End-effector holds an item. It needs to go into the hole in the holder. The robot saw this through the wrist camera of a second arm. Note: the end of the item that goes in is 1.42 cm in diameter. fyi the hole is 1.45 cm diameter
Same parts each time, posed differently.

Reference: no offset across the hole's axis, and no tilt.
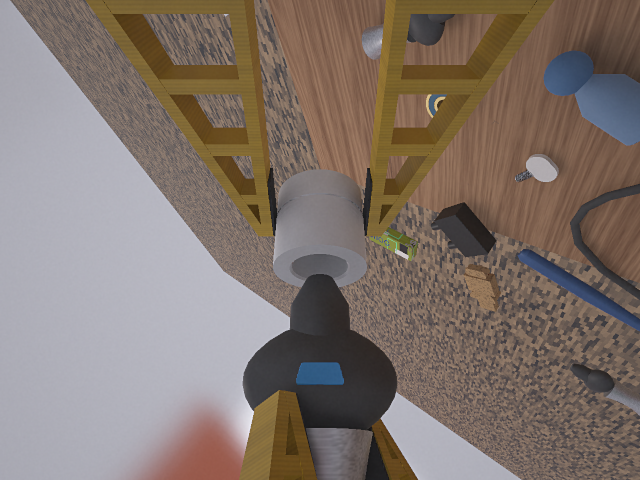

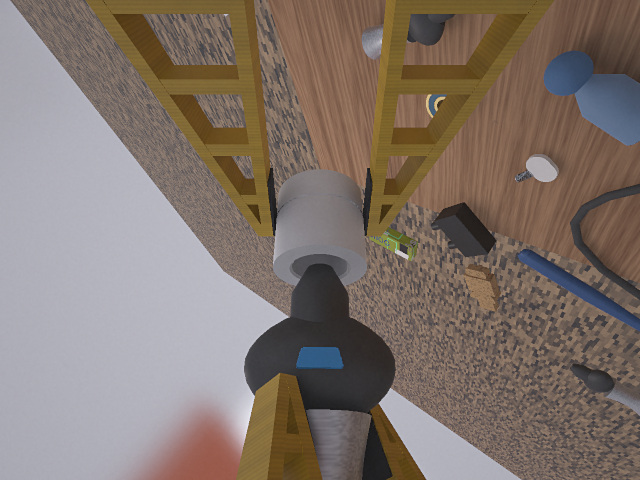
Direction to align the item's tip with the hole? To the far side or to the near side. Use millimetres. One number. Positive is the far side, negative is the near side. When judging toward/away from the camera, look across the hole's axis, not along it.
0.0
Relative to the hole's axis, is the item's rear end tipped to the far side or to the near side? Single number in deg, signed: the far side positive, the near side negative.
0
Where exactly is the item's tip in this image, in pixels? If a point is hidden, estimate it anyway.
(320, 269)
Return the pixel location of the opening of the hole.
(319, 269)
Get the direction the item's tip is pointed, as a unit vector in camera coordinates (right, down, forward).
[0.00, -0.84, 0.54]
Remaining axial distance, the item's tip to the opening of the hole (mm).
0.2 mm

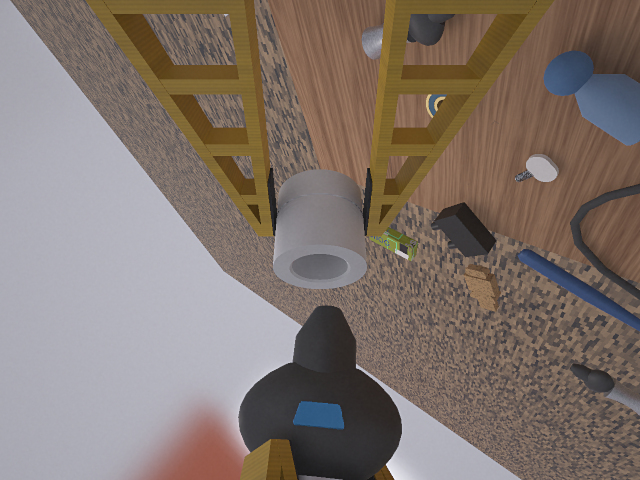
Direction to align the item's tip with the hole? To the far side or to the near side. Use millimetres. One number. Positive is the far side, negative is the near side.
-1.2
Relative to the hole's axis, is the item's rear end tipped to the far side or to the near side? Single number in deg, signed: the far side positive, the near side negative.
-3
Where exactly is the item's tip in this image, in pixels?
(328, 311)
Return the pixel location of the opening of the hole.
(319, 269)
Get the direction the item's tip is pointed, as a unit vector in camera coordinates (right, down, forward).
[0.09, -0.81, 0.58]
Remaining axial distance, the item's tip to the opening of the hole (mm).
11.0 mm

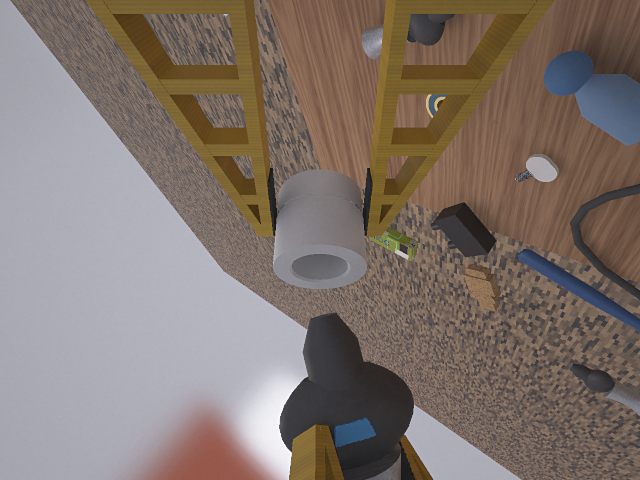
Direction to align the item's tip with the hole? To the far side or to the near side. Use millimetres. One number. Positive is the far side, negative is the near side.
-4.4
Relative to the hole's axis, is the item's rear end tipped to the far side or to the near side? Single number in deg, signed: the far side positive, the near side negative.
26
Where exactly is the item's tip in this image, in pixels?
(323, 315)
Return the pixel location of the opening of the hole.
(319, 269)
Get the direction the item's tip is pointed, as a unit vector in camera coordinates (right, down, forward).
[-0.24, -0.96, 0.12]
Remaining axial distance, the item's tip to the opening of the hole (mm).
10.9 mm

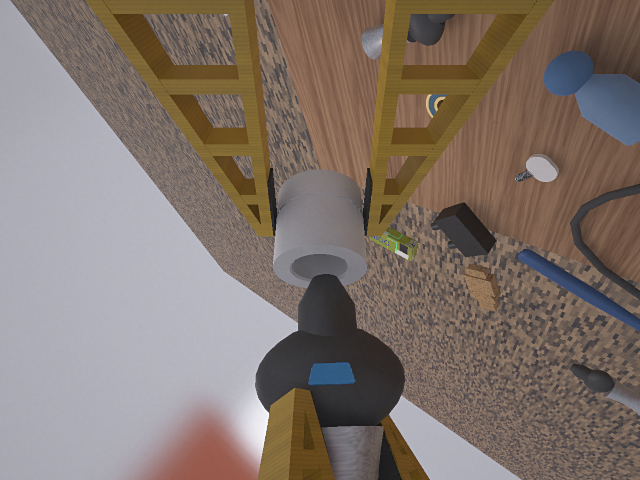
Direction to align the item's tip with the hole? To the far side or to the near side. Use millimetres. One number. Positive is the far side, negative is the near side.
-1.3
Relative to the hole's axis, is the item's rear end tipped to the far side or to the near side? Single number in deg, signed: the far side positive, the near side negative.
2
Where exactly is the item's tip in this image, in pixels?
(324, 279)
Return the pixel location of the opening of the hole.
(319, 269)
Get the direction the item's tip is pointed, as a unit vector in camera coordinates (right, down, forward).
[-0.04, -0.86, 0.51]
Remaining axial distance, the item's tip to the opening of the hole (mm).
2.3 mm

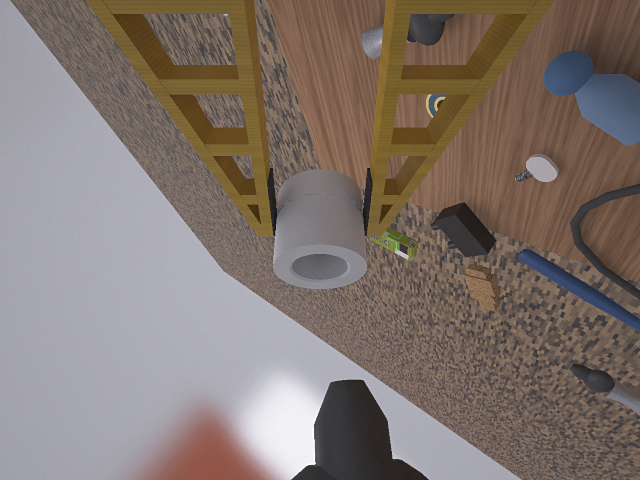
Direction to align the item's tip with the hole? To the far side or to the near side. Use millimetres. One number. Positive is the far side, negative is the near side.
5.3
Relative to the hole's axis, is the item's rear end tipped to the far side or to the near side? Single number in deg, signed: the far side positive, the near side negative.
4
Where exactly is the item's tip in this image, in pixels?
(346, 382)
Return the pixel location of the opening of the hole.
(319, 269)
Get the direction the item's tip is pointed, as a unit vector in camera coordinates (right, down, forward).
[-0.06, -0.87, 0.48]
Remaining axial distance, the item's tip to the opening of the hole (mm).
28.6 mm

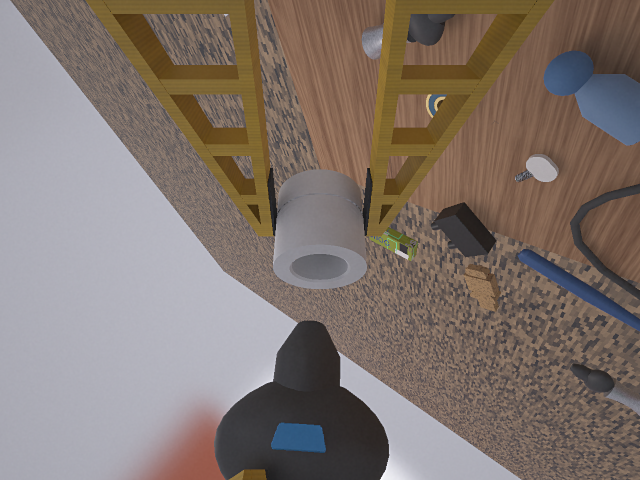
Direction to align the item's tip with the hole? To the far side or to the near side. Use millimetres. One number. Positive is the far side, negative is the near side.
0.3
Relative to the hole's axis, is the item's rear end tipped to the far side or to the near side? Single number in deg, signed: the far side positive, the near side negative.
-6
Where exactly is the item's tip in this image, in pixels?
(311, 326)
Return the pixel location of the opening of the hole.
(319, 269)
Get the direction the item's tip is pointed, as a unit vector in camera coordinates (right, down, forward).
[0.06, -0.78, 0.63]
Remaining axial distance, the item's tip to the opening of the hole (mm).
15.4 mm

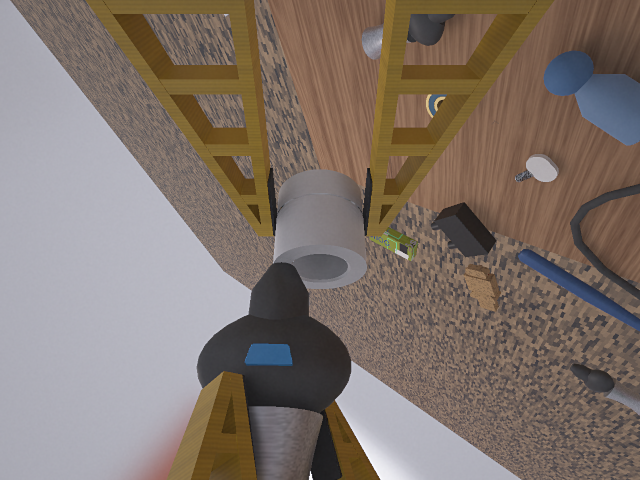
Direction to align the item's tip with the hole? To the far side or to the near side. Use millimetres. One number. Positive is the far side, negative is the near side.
0.0
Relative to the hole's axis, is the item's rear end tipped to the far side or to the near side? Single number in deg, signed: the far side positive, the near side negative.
-2
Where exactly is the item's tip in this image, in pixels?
(282, 269)
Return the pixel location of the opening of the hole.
(319, 269)
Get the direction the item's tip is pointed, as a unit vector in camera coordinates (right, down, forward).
[0.01, -0.82, 0.57]
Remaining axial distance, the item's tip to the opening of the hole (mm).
0.3 mm
